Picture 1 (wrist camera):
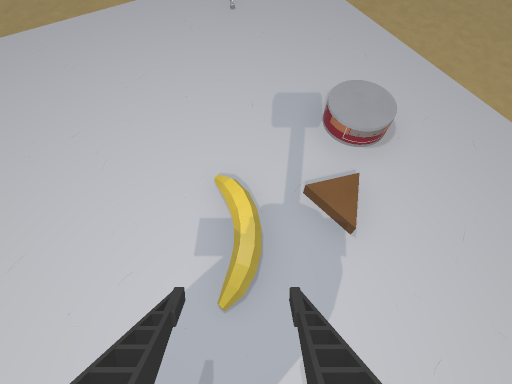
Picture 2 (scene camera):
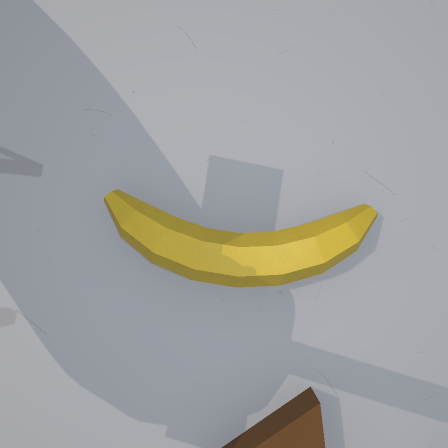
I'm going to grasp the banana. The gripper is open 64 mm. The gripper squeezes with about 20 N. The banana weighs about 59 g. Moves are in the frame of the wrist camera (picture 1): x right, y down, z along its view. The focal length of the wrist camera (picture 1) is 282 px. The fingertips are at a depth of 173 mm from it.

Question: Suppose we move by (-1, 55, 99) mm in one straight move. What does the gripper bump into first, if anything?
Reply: The table

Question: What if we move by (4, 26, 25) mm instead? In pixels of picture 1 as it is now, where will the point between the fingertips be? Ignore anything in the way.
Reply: (246, 317)

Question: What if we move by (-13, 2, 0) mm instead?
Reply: (216, 297)

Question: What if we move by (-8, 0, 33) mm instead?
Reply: (229, 277)

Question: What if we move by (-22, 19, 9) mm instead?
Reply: (204, 318)

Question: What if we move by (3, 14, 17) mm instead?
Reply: (242, 305)

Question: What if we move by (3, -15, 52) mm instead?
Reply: (245, 252)

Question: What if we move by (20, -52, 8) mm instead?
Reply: (269, 208)
